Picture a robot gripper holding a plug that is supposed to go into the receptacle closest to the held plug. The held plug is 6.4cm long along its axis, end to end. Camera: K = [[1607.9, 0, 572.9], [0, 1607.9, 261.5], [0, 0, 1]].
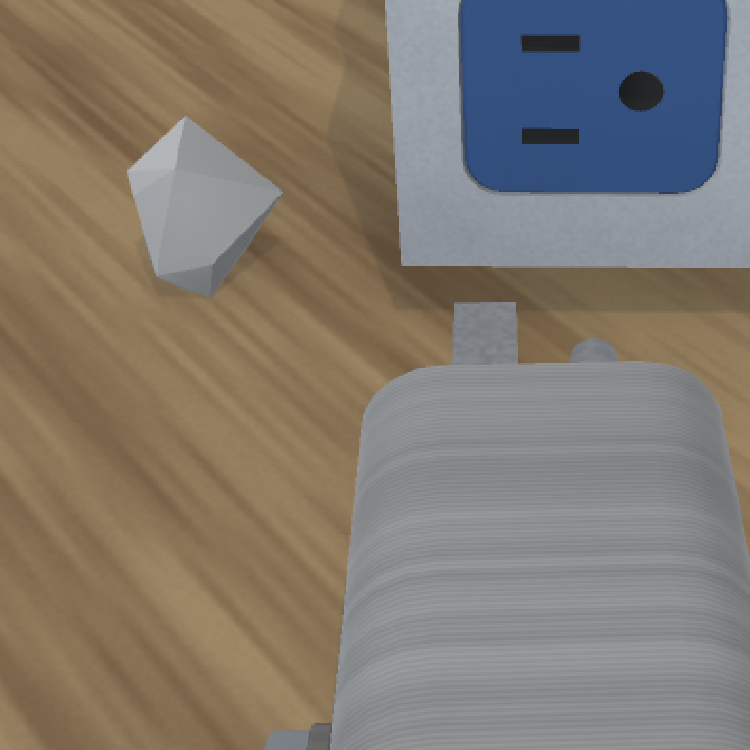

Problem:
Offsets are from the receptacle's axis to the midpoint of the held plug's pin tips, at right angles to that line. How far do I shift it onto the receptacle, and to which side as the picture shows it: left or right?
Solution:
6 mm to the right
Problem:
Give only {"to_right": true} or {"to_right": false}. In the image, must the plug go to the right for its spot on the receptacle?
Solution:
{"to_right": true}
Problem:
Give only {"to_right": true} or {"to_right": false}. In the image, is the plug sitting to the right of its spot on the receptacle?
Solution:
{"to_right": false}
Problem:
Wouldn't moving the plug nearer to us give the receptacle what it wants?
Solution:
Yes
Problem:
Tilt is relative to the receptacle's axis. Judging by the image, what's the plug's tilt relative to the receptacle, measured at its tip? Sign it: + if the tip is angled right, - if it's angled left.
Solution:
-3°
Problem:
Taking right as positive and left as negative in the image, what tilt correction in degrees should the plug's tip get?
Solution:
3°
